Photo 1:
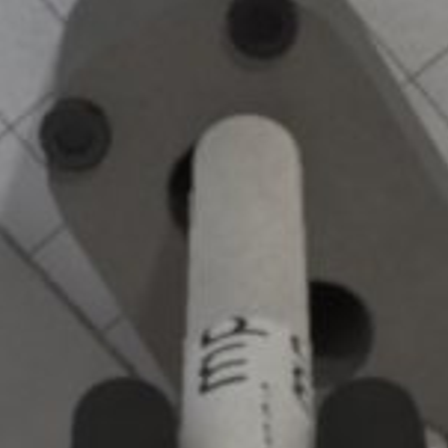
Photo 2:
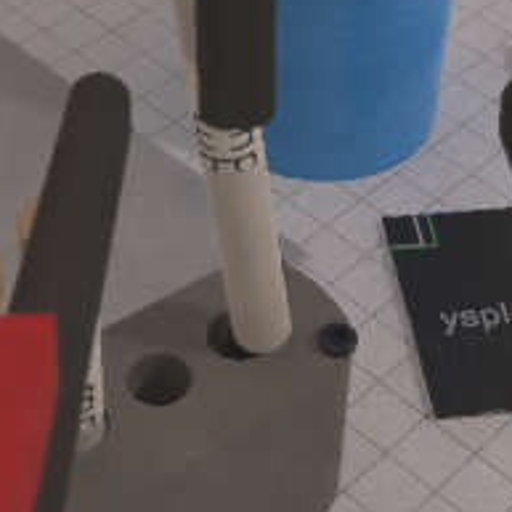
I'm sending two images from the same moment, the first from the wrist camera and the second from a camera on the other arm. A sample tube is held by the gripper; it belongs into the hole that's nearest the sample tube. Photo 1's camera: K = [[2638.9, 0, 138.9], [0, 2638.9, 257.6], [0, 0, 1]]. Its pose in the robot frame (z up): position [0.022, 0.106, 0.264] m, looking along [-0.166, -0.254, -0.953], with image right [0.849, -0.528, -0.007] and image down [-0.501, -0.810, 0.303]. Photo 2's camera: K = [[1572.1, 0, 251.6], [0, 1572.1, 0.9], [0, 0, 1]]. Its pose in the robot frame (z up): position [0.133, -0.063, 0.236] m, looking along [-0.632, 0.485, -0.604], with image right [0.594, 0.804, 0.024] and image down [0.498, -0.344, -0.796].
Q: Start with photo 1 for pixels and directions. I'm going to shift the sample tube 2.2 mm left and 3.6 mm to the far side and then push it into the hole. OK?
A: No. Swing the sample tube's back end 2° right and 8° to the near side, pivoting on its leading end. Then make that move, and slide it straight in.
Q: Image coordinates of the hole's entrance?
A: (225,195)
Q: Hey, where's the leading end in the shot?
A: (246,160)
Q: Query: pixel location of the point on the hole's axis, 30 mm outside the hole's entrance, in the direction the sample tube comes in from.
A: (234,299)
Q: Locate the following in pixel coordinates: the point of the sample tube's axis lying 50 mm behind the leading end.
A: (247,431)
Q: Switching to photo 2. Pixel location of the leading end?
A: (262,333)
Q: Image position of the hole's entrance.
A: (238,333)
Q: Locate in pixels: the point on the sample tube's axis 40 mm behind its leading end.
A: (232,155)
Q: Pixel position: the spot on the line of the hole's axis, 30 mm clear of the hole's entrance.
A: (242,206)
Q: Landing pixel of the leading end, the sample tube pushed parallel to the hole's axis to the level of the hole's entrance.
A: (262,340)
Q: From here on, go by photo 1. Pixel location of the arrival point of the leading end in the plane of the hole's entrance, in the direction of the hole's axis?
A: (246,154)
